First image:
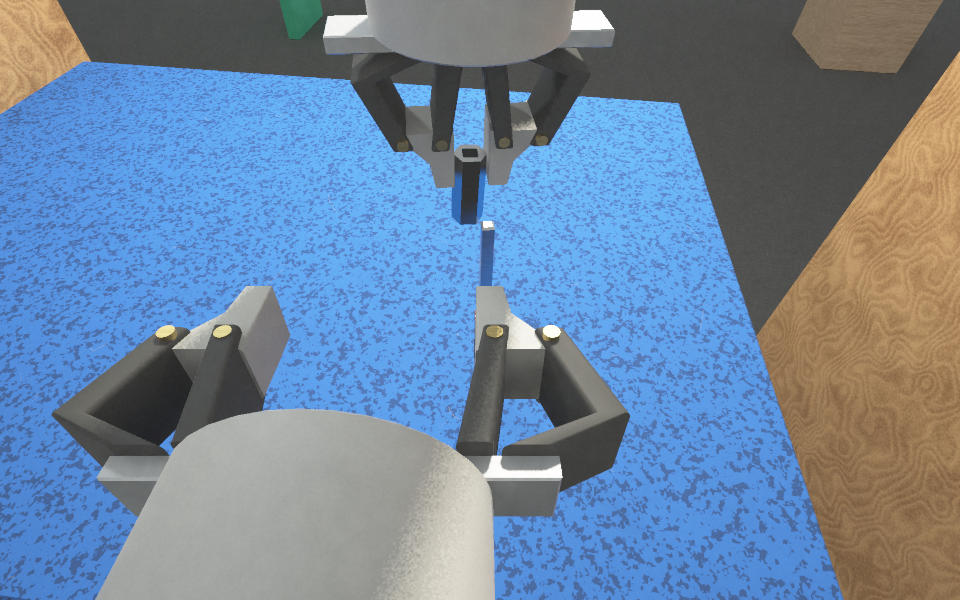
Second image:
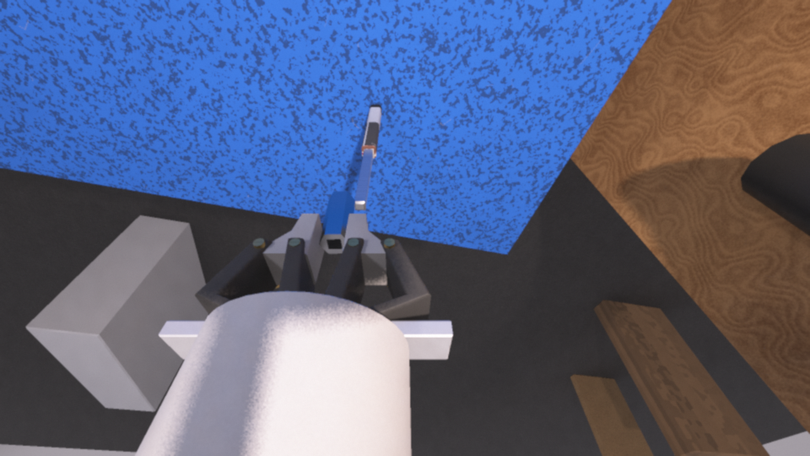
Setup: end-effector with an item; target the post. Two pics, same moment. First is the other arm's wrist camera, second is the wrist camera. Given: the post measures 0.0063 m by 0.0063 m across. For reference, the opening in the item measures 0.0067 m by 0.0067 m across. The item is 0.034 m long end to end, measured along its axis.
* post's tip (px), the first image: [487, 224]
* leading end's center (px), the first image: [466, 216]
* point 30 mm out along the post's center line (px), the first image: [489, 169]
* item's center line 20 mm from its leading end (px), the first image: [468, 181]
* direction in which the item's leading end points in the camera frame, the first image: [-0.06, 0.65, 0.76]
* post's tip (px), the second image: [359, 207]
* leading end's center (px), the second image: [341, 200]
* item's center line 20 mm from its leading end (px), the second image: [337, 224]
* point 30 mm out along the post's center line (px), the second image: [353, 243]
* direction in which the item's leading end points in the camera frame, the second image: [-0.04, -0.66, 0.75]
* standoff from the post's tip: 1.2 mm
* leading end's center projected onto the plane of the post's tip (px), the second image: [342, 199]
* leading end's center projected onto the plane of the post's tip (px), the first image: [466, 218]
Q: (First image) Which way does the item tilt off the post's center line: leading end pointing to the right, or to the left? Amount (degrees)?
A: 2° left
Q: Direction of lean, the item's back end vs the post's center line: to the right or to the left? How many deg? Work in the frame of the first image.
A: 2° right
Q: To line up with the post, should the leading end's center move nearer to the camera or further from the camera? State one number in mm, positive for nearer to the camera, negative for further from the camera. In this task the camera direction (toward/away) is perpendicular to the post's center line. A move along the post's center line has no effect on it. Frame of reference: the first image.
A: 4.4
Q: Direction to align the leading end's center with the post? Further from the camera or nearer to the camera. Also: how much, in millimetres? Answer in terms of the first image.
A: 4.4 mm nearer
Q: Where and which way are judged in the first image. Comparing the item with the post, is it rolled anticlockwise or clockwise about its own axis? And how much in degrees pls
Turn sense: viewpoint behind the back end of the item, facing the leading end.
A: 1° anticlockwise
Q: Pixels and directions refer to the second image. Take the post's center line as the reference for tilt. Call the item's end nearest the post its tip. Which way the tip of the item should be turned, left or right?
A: It should be turned to the right.
